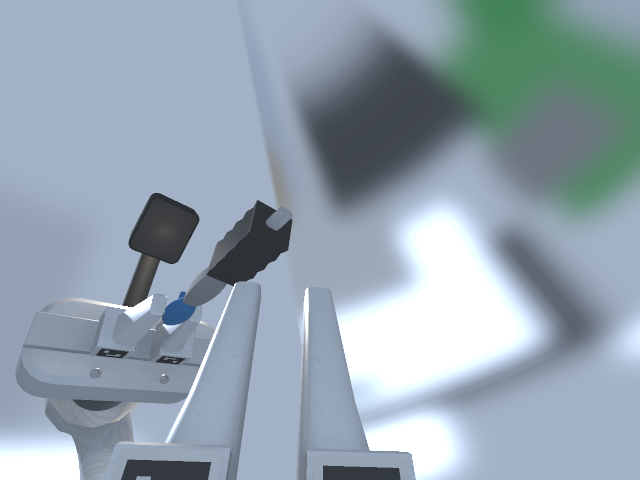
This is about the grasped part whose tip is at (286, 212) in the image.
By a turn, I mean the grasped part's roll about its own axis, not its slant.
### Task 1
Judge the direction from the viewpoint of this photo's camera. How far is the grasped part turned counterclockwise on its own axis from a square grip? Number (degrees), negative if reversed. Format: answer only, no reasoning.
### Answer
-9.3

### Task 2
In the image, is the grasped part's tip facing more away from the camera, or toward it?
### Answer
Toward
